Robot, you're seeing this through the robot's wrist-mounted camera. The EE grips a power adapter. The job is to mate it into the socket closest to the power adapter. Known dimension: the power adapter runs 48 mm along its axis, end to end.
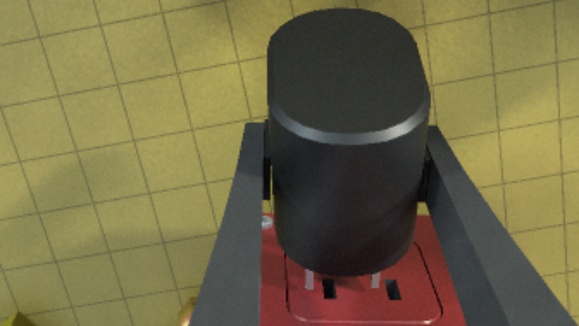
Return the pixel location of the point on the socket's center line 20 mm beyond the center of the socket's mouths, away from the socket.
(364, 187)

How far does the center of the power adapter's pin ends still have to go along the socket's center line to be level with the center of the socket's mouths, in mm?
4.0 mm

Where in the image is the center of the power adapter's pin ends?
(339, 257)

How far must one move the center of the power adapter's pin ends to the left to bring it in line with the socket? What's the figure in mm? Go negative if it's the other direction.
-4.0

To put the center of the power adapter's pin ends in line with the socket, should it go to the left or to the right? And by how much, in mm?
4.0 mm right

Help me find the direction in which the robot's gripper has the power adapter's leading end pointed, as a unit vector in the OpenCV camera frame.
[0.05, 0.76, 0.65]

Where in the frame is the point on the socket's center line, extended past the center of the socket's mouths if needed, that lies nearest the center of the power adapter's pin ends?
(359, 258)

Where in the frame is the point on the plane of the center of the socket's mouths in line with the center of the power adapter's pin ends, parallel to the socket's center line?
(338, 273)

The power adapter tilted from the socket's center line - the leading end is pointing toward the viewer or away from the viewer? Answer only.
away

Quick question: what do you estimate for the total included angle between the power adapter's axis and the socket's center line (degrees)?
18.6
